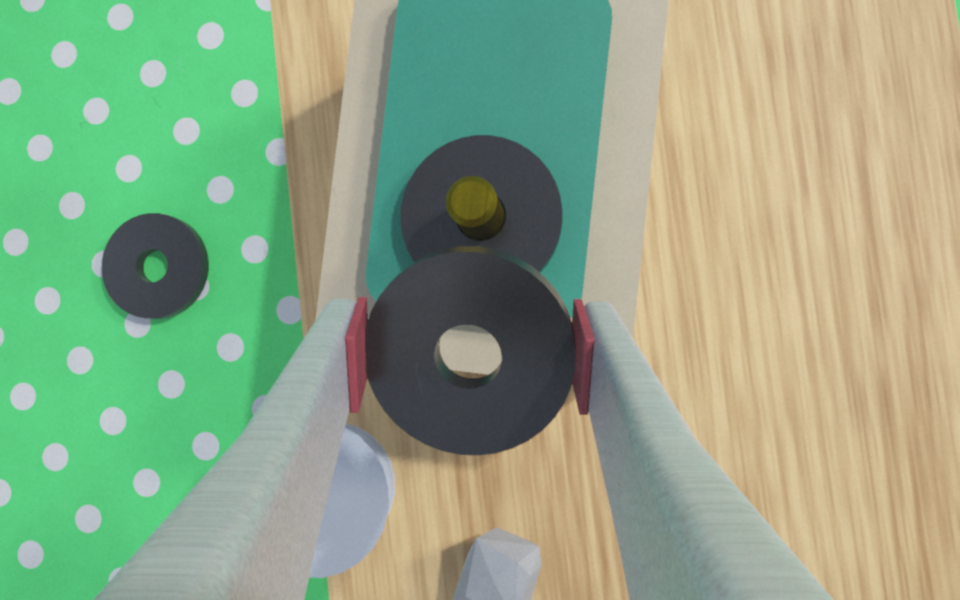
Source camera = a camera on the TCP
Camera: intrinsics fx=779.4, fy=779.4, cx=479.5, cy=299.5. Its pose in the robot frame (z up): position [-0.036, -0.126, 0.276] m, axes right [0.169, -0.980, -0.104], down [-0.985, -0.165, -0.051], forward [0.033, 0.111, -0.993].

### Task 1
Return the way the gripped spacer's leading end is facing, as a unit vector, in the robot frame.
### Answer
[0.30, 0.03, -0.95]
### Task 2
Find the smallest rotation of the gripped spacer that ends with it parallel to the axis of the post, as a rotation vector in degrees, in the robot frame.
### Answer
[-2, 17, 0]
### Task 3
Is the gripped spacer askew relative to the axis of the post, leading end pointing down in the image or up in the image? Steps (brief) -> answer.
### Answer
Leading end at (471,347)
10 mm back along its center line: (465,362)
If it were straight, that would be at (466,348)
The difference has a component of 14.7 px down in the image
At about 4.94 px/mm, that's 14.7 / 4.94 = 3.0 mm
Its back end leans asin(3.0 / 10) = 17° that way, so its leading end points up in the image
Answer: Up
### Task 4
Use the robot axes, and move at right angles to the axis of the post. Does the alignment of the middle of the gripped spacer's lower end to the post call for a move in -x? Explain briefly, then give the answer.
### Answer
Move right ≈ -2.5 mm, along [0.17, -0.99, 0.00]
Move down in the image ≈ -35.5 mm, along [-0.99, -0.17, 0.00]
x: -2.5 × 0.17 + -35.5 × -0.99 = 34.7 mm
Answer: No
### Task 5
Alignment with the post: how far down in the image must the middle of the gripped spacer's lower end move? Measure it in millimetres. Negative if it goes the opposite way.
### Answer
-35.5
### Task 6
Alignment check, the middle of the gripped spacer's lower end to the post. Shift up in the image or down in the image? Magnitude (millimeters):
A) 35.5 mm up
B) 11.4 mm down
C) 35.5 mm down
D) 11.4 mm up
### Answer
A
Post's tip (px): (470,200)
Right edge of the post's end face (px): (490,199)
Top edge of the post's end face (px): (470,180)
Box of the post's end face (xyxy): [451, 180, 490, 219]
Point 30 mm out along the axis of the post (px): (453,174)
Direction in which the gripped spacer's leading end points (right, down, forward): [0.12, -0.25, 0.96]
